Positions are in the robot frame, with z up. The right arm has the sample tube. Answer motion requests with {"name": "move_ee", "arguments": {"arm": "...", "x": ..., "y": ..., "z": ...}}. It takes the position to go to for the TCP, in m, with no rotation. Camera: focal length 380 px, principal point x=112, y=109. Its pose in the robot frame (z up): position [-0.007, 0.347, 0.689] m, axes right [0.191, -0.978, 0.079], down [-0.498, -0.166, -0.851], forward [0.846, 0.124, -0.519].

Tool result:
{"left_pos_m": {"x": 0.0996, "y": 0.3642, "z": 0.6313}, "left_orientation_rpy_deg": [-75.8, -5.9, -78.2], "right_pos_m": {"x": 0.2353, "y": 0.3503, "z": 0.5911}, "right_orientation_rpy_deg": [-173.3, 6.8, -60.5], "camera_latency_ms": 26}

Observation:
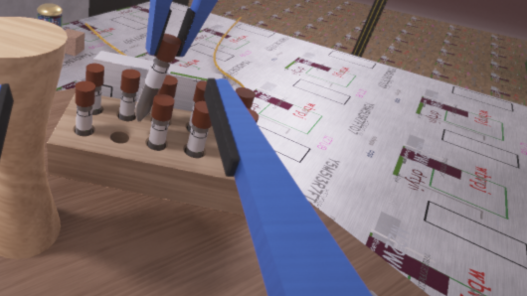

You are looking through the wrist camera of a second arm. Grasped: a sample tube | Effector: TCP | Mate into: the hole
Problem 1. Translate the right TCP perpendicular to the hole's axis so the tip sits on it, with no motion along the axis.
{"name": "move_ee", "arguments": {"arm": "right", "x": 0.2277, "y": 0.3625, "z": 0.5905}}

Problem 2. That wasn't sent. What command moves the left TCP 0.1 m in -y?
{"name": "move_ee", "arguments": {"arm": "left", "x": 0.0996, "y": 0.2642, "z": 0.6313}}
